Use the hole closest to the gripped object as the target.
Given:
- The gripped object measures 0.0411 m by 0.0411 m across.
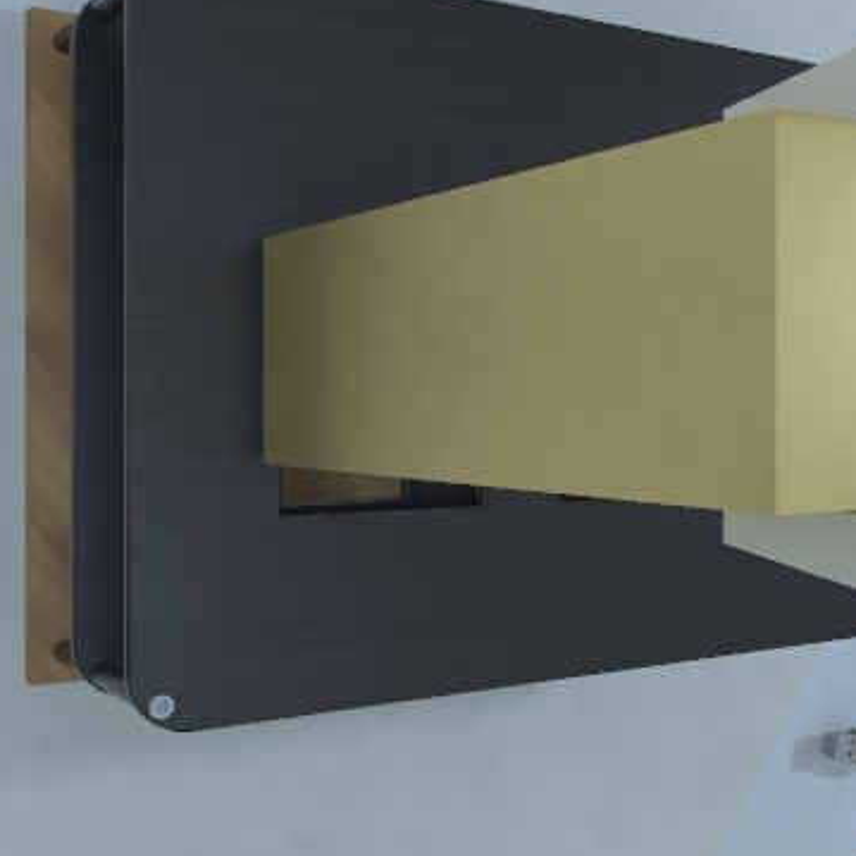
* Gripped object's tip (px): [370, 353]
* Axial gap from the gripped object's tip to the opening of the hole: 4.7 mm
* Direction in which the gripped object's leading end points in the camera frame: [-0.62, 0.00, 0.78]

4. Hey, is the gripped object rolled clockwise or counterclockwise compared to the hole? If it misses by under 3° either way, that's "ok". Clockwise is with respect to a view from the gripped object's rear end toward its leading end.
ok

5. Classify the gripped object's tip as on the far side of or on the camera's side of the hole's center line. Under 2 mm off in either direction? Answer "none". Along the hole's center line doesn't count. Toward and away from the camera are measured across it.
Camera's side

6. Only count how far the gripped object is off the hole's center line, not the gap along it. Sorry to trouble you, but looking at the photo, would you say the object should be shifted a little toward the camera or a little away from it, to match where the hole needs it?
away
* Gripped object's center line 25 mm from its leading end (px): [428, 349]
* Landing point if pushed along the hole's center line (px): [360, 353]
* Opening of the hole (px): [388, 405]

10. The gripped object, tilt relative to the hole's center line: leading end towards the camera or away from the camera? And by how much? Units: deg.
0°
